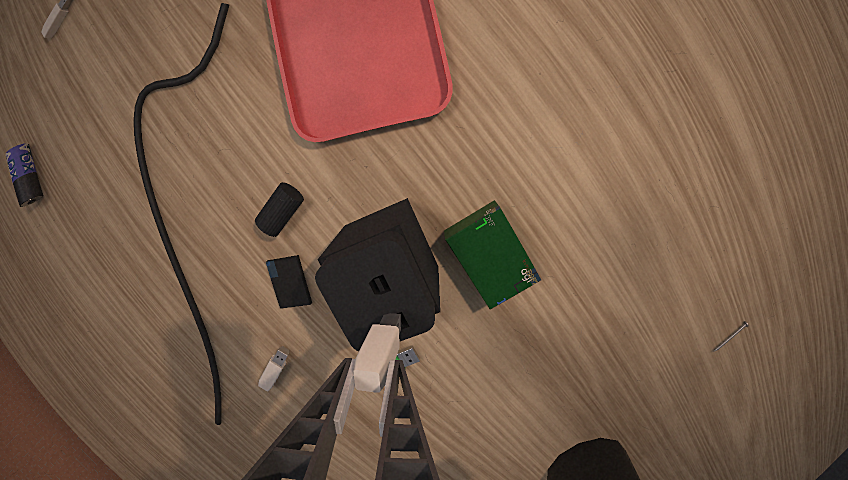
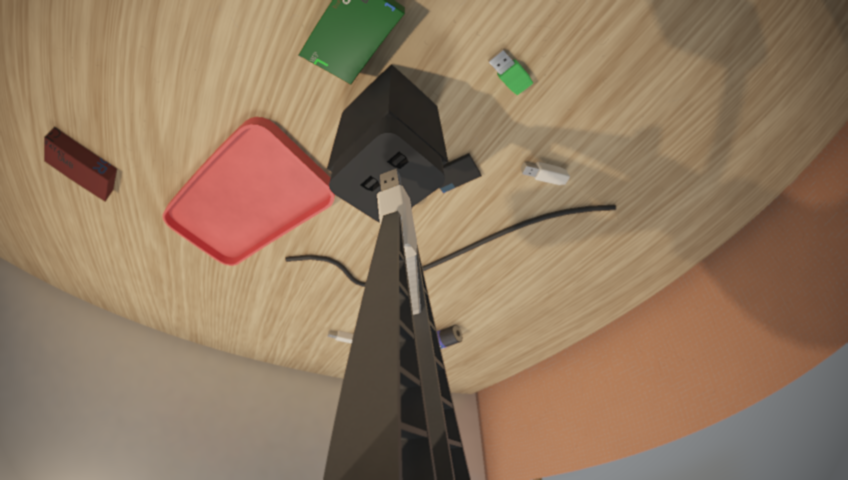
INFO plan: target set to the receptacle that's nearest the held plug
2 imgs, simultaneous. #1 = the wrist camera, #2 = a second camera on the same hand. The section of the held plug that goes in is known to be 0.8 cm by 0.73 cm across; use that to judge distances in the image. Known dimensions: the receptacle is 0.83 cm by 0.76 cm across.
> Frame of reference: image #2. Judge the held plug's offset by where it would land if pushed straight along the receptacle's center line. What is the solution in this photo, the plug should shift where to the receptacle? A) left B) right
B
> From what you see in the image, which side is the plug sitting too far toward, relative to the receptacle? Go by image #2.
The left
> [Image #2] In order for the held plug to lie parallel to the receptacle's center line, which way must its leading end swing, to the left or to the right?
right
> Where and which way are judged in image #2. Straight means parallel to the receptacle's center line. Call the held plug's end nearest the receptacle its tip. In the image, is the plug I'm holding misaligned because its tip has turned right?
No
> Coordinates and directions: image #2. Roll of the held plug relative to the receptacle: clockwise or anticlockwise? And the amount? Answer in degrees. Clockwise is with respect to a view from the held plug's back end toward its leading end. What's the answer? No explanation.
clockwise, 23.5°
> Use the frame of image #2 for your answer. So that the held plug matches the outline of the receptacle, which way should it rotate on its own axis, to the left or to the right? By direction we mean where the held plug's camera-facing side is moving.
left
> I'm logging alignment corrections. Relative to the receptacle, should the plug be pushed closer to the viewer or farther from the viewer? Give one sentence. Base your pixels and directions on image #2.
It should be pushed closer to the viewer.
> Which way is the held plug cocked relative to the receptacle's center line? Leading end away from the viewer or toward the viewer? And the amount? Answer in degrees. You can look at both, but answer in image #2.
toward, 5.5°
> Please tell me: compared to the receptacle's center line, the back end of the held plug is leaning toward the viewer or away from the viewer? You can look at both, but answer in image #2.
away
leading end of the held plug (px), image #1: [392, 321]
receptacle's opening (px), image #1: [398, 322]
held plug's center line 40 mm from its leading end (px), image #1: [367, 379]
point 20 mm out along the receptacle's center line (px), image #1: [394, 345]
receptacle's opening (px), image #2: [398, 161]
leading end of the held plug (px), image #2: [391, 176]
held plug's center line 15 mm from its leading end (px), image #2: [394, 201]
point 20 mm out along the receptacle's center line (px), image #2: [398, 189]
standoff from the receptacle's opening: 0.007 m
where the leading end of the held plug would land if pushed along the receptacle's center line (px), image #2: [391, 166]
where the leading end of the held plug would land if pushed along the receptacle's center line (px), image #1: [393, 313]
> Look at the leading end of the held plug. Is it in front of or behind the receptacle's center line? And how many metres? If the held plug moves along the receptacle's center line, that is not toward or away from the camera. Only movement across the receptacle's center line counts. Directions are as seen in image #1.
in front, 0.004 m
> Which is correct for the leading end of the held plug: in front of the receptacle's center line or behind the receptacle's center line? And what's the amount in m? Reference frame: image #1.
in front, 0.004 m
